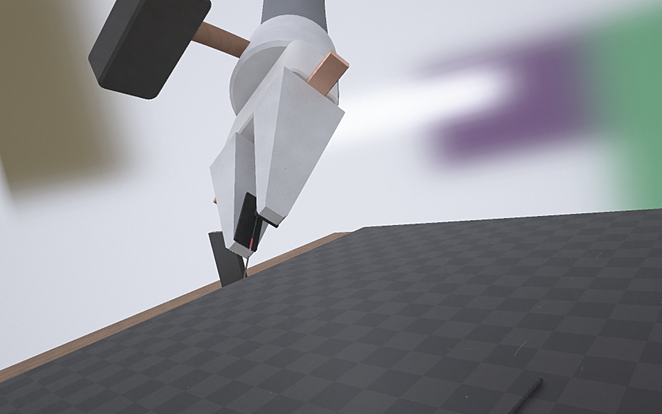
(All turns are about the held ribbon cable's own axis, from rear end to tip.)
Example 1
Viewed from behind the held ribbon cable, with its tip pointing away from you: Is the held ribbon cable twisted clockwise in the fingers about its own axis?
Yes
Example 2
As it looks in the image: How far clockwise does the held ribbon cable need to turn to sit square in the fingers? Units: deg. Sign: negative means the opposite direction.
24
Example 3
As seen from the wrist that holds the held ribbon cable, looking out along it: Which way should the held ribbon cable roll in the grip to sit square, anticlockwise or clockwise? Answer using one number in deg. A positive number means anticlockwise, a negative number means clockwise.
24
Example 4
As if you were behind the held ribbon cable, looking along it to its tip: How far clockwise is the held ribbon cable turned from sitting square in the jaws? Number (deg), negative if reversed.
24
